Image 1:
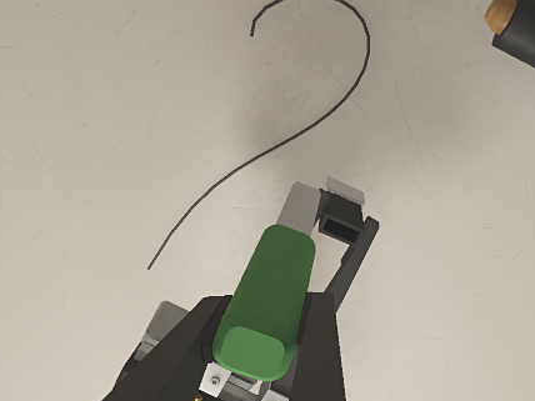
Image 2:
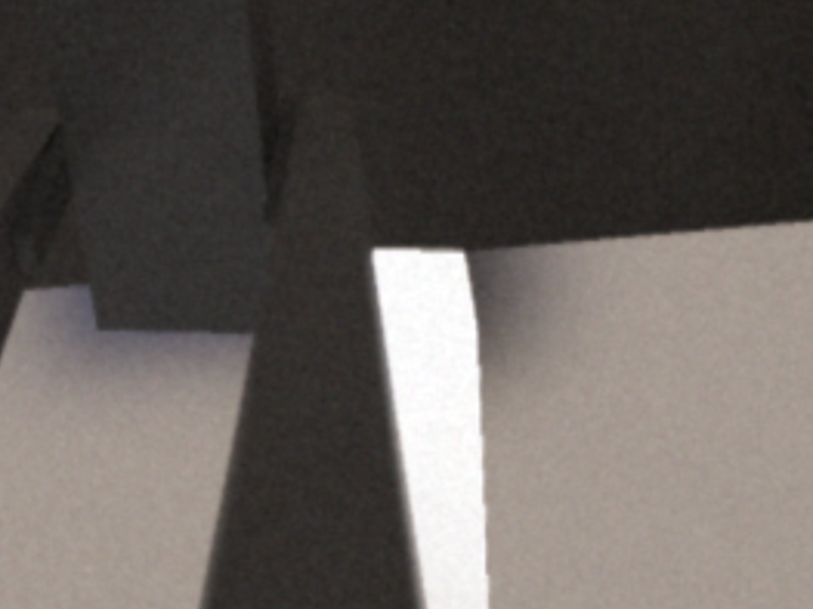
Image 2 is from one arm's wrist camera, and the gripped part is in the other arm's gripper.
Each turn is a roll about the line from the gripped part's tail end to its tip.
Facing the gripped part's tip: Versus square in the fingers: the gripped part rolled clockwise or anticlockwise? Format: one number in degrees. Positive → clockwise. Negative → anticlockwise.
-25
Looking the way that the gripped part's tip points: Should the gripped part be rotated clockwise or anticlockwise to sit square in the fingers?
anticlockwise
